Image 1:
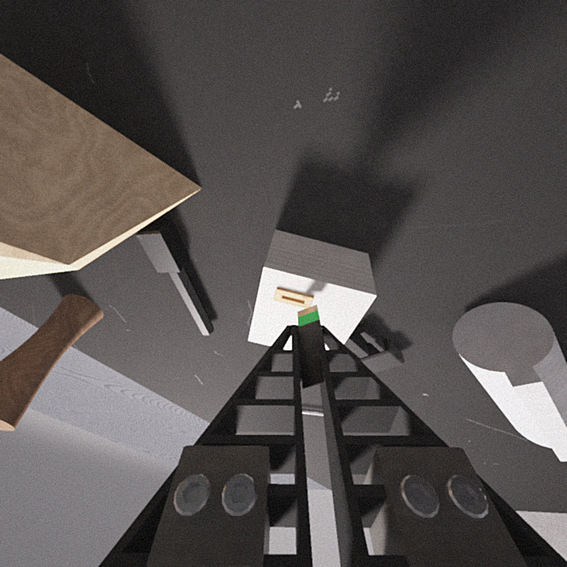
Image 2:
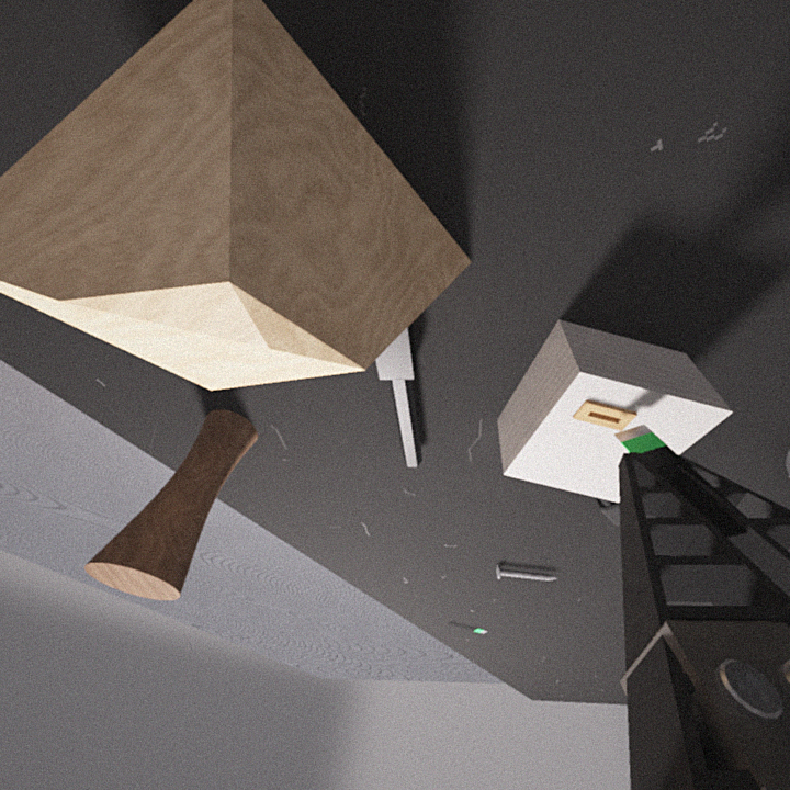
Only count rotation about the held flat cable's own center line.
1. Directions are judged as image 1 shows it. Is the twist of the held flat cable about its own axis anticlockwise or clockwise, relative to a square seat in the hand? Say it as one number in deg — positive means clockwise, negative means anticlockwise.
-24.3
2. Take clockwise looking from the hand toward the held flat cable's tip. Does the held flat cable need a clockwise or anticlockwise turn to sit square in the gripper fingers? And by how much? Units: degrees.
Clockwise, 24.3 degrees
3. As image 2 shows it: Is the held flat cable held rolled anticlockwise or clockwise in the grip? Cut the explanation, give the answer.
Anticlockwise
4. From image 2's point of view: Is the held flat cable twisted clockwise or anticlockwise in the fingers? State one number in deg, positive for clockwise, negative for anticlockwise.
-24.3
